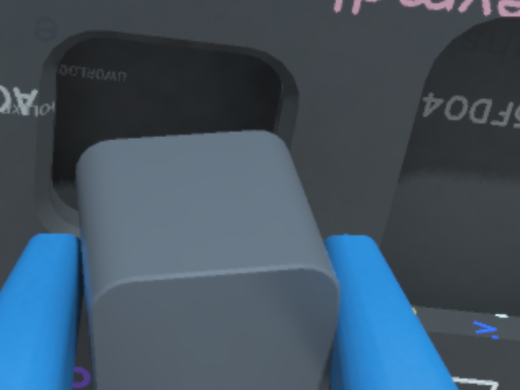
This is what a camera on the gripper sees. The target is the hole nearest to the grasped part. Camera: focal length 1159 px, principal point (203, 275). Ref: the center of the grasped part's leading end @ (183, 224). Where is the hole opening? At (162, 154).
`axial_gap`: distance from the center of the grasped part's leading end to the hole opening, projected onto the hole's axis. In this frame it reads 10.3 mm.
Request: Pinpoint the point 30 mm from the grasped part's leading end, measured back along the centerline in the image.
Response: (215, 368)
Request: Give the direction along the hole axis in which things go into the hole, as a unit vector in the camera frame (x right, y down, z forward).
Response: [-0.01, -0.60, 0.80]
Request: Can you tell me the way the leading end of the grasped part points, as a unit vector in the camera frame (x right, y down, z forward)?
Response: [-0.14, -0.60, 0.79]
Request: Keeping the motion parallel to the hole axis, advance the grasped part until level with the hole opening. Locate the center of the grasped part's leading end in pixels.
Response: (184, 184)
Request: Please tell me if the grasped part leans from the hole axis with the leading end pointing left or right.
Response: Left
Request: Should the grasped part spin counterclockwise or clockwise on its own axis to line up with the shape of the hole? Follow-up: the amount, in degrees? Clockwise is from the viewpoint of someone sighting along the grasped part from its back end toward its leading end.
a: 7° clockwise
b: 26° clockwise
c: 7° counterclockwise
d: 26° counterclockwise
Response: a
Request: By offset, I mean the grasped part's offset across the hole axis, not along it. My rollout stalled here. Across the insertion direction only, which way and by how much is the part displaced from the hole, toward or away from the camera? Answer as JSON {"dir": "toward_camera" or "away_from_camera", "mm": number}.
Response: {"dir": "away_from_camera", "mm": 5}
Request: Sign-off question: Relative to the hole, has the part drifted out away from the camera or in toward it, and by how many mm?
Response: Out away from the camera, 5 mm
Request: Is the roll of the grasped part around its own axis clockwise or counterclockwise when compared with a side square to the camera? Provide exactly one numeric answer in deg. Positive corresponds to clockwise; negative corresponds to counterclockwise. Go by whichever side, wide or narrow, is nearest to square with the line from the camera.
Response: 10
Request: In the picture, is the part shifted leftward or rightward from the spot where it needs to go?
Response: It's shifted rightward.
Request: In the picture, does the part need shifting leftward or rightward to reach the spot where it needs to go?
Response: It needs shifting leftward.
